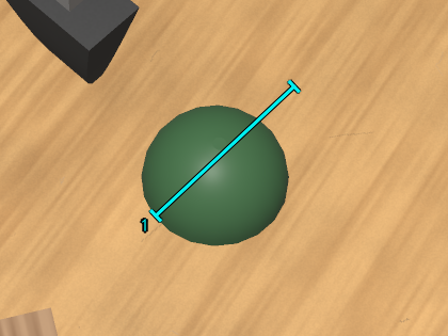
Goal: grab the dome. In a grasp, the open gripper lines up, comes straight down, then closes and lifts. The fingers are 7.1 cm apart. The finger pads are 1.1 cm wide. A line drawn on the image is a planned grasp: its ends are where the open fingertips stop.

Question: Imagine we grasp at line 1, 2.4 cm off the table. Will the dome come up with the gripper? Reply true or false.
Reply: false
